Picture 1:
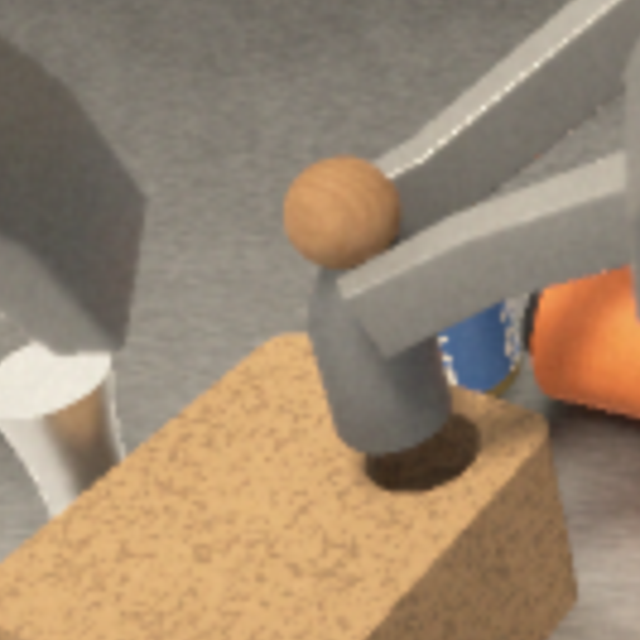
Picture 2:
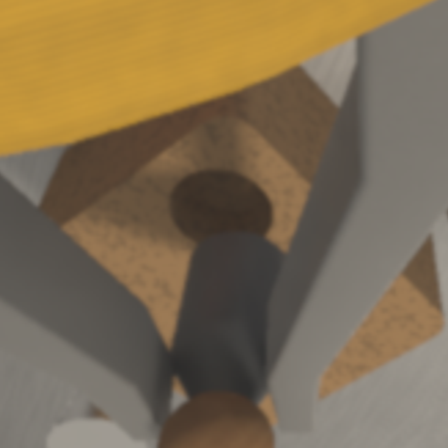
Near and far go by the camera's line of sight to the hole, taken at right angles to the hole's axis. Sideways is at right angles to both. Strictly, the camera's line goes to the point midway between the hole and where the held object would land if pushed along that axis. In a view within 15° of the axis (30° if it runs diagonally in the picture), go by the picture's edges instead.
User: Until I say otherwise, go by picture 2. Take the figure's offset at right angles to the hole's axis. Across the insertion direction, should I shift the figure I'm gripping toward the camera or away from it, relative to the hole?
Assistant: I should shift it toward the camera.
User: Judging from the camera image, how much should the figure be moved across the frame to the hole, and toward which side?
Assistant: 5.2 mm toward the left
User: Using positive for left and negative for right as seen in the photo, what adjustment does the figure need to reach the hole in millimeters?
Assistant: +5.2 mm
